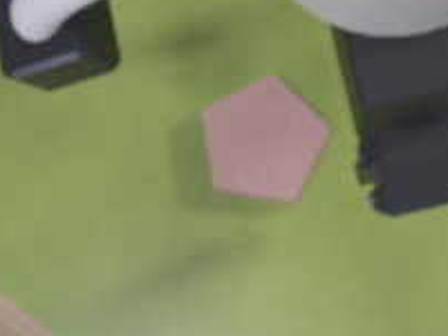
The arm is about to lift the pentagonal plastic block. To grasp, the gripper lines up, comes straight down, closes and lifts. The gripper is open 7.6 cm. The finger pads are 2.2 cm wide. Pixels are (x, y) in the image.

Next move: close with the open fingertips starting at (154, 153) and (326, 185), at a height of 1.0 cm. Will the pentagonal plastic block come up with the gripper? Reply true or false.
true
